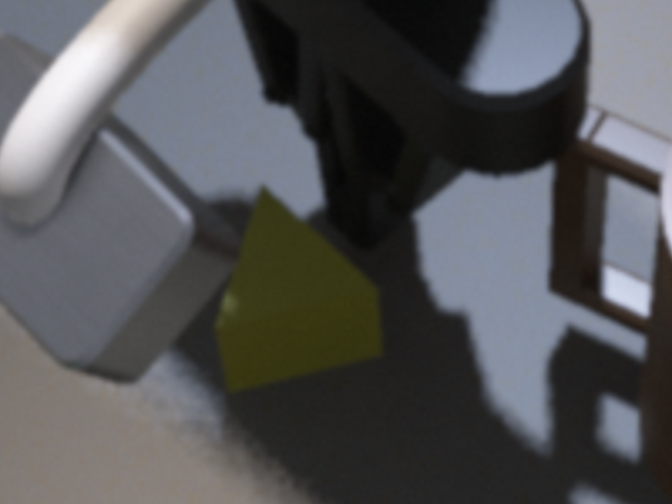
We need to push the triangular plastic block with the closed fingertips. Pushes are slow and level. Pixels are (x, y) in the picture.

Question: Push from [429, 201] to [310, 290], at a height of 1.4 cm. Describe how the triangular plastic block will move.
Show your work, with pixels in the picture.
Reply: In the picture, it goes mostly left.
The center of mass is at [289, 299]. Projected to the push's height, it's at [290, 305].
The push's line passes through the center of mass.
Pushing left, through the center of mass, slides it with almost no turn.
Answer: It slides along with almost no turn.
